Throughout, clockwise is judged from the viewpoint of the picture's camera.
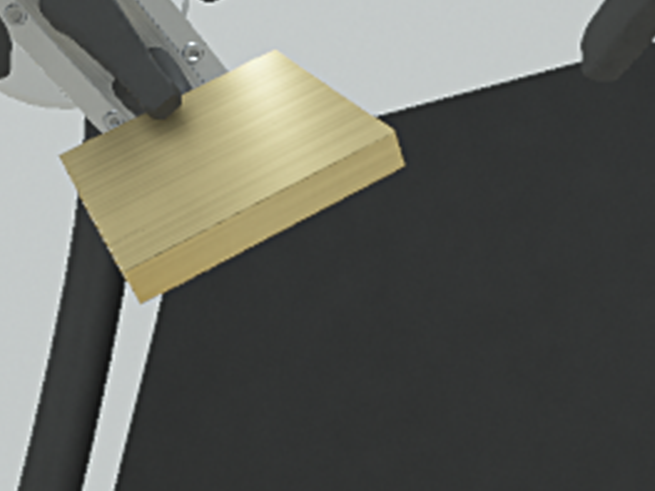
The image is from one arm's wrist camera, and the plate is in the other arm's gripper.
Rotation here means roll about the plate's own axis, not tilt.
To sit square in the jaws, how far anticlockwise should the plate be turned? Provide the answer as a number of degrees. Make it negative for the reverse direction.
16
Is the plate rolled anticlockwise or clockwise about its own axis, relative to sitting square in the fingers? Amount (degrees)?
16° clockwise
